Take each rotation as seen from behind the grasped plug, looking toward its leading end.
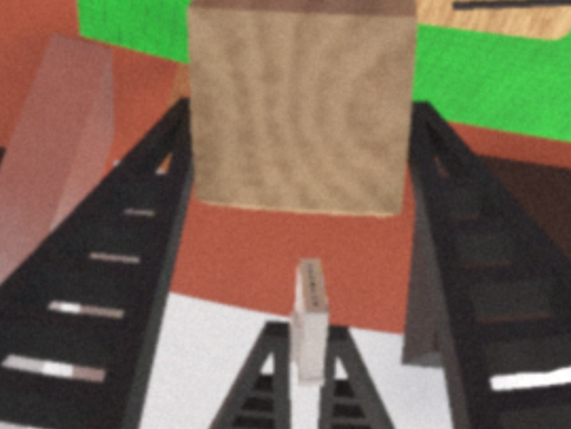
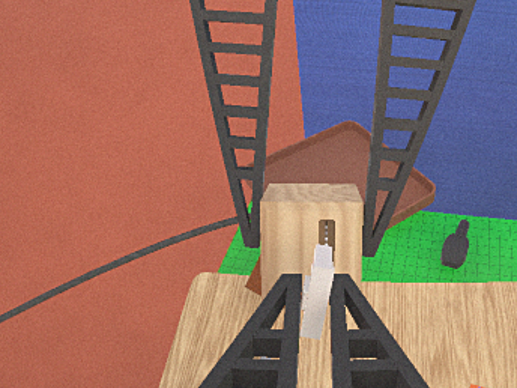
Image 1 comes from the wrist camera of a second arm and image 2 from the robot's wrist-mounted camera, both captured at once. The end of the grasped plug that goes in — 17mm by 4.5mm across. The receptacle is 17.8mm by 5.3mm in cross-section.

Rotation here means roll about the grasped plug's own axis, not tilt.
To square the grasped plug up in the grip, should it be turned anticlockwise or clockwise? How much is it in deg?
10° anticlockwise

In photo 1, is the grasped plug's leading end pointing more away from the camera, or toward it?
Toward

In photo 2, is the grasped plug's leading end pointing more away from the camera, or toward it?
Away
